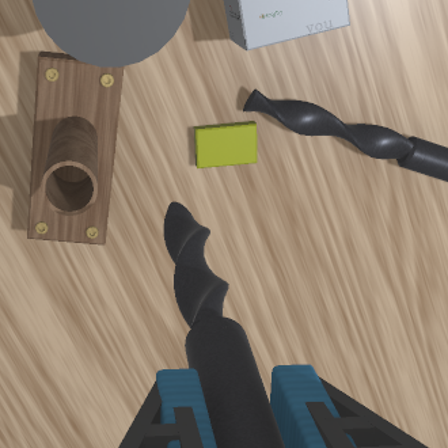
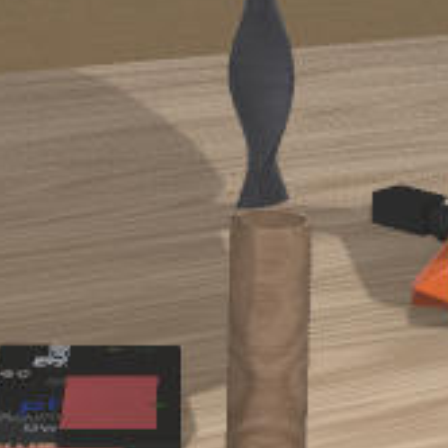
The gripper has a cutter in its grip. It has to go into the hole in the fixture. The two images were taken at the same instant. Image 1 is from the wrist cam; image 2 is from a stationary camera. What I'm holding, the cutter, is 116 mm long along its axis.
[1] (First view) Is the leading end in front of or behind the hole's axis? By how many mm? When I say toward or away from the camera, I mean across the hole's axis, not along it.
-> 9 mm behind
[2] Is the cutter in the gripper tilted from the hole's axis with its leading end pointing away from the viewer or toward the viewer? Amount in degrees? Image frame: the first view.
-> 2° toward
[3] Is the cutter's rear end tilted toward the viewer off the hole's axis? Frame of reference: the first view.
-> no
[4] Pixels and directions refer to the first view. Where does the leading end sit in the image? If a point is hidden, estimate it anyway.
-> (183, 219)
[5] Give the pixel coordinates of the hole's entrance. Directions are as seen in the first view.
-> (69, 188)
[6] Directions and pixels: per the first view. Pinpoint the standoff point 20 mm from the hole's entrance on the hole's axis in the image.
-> (66, 212)
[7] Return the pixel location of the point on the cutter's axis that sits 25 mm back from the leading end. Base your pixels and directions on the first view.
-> (193, 257)
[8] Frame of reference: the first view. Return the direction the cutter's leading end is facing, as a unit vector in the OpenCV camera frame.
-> [-0.01, -0.43, 0.90]
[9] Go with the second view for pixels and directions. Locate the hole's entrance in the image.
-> (271, 219)
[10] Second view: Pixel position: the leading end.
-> (262, 202)
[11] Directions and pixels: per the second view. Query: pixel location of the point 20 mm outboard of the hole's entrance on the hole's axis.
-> (273, 122)
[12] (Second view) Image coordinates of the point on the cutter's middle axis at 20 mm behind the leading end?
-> (261, 96)
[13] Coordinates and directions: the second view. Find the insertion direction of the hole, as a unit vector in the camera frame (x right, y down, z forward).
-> [-0.03, 0.98, 0.22]
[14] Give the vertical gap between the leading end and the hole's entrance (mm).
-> 12
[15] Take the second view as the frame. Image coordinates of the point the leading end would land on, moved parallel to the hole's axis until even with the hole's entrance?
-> (261, 265)
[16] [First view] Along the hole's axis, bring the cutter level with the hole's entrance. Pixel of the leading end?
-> (178, 205)
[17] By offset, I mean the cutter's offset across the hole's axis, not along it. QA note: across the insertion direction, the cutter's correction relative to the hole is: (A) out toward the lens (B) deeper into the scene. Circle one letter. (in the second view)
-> B
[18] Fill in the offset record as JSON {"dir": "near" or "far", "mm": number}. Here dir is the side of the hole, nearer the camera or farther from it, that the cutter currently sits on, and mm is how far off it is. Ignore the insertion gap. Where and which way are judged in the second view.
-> {"dir": "near", "mm": 32}
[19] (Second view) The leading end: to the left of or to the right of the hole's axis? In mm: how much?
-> 2 mm left
